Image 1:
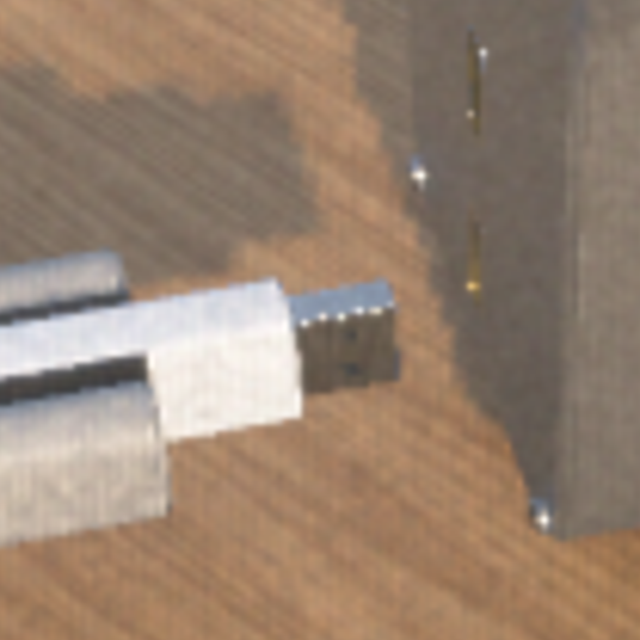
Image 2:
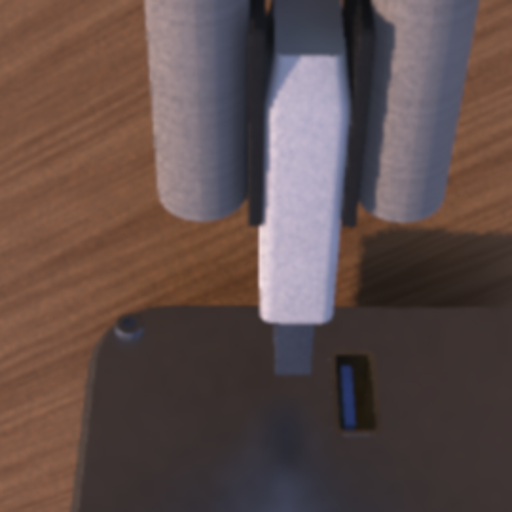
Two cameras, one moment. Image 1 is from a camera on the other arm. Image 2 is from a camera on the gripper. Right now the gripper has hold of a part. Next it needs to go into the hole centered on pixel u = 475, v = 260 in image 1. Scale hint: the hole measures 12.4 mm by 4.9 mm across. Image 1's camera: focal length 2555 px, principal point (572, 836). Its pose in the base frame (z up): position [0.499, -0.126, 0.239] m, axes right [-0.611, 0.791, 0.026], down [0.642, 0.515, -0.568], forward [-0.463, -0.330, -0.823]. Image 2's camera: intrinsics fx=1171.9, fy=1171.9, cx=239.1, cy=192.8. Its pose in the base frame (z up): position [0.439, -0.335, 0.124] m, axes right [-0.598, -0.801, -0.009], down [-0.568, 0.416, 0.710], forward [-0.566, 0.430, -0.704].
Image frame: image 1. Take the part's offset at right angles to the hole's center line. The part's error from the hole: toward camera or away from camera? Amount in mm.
Toward camera, 7 mm.
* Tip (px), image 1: (394, 330)
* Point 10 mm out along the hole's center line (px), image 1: (392, 274)
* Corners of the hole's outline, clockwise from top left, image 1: (470, 205), (480, 234), (481, 313), (471, 285)
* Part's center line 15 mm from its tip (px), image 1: (265, 353)
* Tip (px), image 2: (291, 337)
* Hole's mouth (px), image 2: (355, 391)
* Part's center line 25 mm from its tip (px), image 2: (298, 201)
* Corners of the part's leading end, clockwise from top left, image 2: (273, 301), (307, 301), (310, 375), (274, 375)
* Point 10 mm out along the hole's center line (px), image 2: (360, 346)
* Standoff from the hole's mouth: 12 mm
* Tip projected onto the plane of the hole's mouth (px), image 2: (289, 391)
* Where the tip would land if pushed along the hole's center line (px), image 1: (495, 312)
